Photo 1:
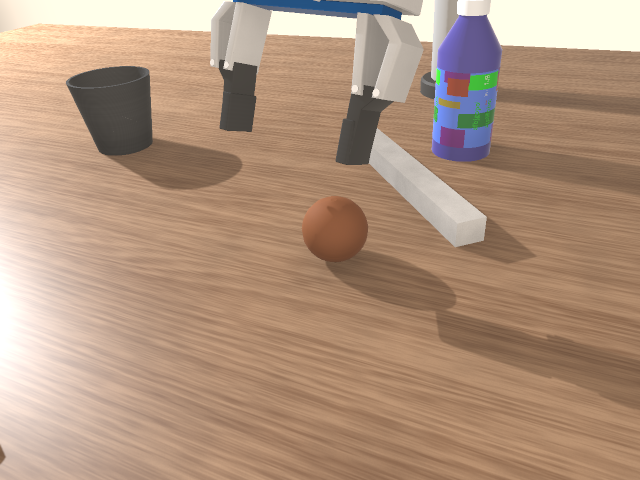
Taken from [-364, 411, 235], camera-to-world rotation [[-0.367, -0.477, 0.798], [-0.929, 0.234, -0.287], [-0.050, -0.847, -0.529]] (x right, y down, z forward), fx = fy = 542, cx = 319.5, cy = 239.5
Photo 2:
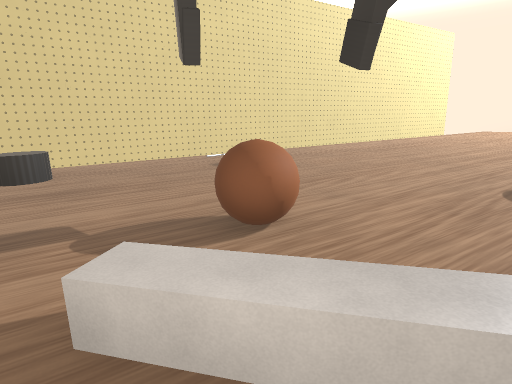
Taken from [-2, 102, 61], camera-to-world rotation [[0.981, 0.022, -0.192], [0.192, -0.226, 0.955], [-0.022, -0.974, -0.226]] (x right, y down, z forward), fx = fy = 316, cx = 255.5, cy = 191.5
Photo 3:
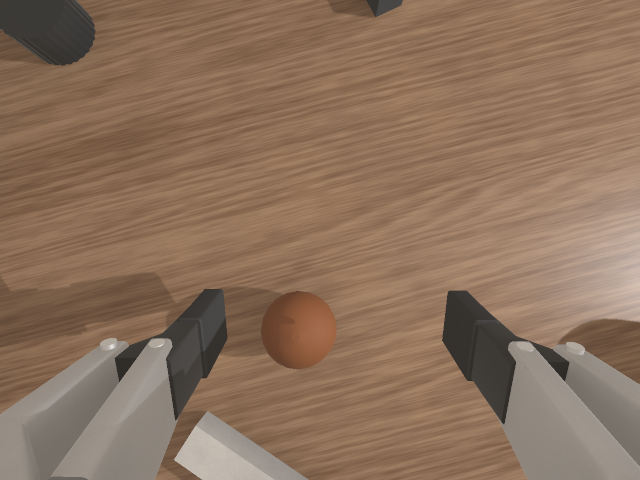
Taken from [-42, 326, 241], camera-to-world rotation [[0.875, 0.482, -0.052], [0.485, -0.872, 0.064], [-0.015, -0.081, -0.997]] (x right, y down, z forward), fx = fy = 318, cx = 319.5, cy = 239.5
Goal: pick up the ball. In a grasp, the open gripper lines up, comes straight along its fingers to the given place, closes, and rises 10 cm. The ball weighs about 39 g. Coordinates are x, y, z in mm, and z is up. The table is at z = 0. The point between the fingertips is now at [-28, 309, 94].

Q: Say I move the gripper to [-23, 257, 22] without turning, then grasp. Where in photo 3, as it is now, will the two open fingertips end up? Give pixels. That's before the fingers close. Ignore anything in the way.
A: [226, 369] and [374, 371]

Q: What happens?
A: It slips out as the fingers close.

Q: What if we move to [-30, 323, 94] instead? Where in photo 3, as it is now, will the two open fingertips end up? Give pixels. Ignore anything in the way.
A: [237, 286] and [454, 287]

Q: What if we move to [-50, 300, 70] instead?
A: [195, 301] and [381, 303]

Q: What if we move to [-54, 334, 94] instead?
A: [205, 238] and [419, 239]

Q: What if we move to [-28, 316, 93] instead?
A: [234, 301] and [450, 302]

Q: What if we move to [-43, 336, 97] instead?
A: [225, 246] and [443, 247]

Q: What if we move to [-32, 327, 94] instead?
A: [236, 275] and [453, 276]

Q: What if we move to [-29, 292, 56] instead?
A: [229, 329] and [403, 331]

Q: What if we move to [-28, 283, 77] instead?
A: [210, 355] and [407, 356]
